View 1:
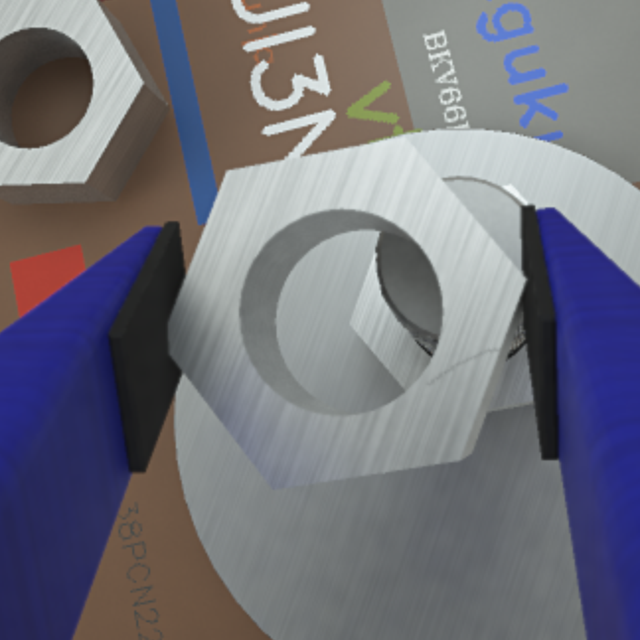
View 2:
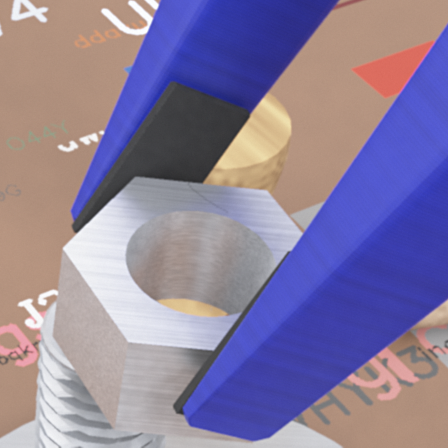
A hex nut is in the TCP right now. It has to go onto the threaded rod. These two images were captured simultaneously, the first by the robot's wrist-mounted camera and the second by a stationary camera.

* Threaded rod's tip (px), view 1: [459, 257]
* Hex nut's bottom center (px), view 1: [365, 320]
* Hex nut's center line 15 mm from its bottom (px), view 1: [347, 314]
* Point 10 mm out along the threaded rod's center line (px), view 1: [456, 247]
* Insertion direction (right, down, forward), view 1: [0.12, 0.18, 0.98]
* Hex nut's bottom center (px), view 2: [184, 350]
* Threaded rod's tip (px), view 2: [109, 327]
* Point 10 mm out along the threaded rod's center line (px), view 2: [112, 284]
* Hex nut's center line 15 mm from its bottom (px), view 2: [196, 286]
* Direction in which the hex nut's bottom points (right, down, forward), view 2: [-0.12, 0.76, 0.64]
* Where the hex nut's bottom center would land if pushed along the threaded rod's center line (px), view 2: [182, 367]
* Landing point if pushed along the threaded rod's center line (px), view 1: [368, 323]
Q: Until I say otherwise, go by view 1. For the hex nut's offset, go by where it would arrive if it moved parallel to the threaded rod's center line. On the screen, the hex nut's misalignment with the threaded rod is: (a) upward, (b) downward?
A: (b) downward
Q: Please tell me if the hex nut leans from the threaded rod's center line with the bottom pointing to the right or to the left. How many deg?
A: Right, 2 degrees
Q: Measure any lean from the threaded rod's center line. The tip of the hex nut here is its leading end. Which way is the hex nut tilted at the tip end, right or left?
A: Right
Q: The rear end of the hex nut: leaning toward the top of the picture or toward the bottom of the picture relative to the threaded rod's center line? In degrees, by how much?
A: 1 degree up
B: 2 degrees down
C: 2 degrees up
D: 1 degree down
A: B
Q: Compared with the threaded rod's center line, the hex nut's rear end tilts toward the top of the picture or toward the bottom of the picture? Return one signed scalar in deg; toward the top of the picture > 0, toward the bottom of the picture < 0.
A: -2
